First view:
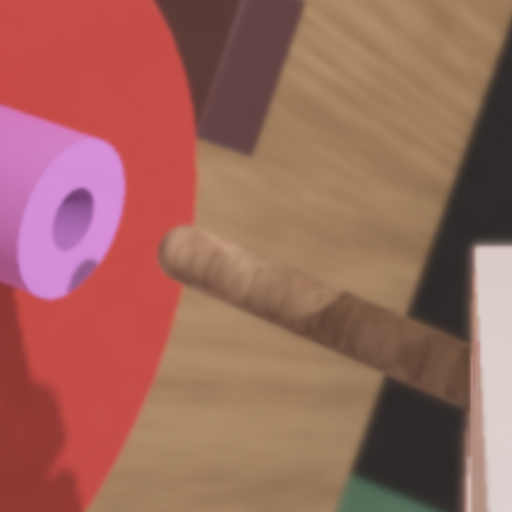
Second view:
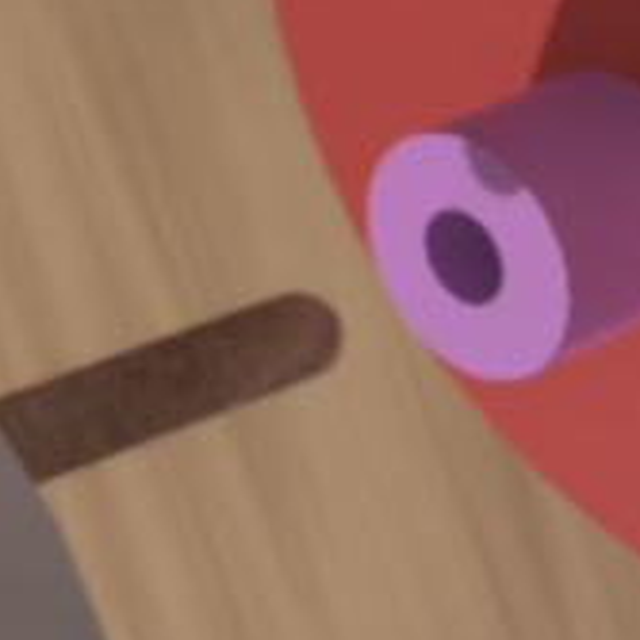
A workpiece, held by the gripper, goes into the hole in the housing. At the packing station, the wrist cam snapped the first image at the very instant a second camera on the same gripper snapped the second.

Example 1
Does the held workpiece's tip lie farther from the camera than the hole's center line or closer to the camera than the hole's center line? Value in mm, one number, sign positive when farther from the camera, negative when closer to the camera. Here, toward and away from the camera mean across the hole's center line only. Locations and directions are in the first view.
-0.6

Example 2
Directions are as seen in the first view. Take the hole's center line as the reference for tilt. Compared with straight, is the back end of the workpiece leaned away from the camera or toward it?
Away from the camera

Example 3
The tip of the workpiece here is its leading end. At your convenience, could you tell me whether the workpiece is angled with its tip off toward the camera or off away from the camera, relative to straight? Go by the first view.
Toward

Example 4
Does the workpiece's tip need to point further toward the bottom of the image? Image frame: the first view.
Yes
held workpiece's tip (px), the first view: [162, 243]
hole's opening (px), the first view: [73, 219]
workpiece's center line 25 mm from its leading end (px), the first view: [430, 360]
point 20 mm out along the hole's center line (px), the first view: [271, 294]
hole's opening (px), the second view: [463, 257]
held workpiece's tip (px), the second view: [329, 324]
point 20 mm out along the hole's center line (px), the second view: [178, 382]
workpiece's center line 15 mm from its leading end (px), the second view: [110, 406]
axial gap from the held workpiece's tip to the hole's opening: 9.3 mm
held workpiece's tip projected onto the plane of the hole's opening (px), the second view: [457, 267]
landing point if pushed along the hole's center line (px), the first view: [73, 210]
